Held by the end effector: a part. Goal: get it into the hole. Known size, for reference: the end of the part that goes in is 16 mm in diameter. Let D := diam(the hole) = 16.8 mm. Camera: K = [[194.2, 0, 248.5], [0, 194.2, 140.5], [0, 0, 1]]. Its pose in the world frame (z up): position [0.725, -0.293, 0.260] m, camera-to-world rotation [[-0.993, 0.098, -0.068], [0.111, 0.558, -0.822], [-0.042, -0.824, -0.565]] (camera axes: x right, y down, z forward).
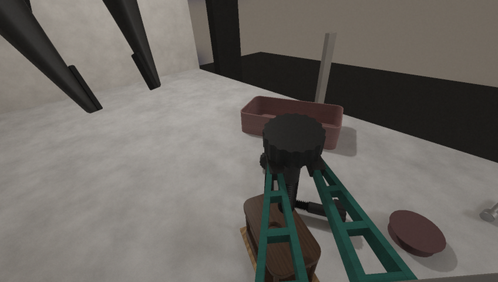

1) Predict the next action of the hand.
Tilt the part's top 8.1 degrees away from the camera, pivoting on its bottom. Shift the part 9.7 mm left and 2.5 mm towards the camera. Then guide it straight in.
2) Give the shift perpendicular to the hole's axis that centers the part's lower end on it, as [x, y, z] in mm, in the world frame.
[10.0, -0.6, 0.0]
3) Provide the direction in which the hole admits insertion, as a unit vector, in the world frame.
[0.00, 0.00, -1.00]
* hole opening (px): x=274, y=230
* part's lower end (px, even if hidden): x=286, y=207
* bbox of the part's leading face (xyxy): [278, 200, 293, 214]
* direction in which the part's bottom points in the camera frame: [0.08, 0.74, 0.67]
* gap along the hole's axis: 37.1 mm
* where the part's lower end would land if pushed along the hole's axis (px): x=283, y=229
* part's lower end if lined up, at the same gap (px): x=275, y=207
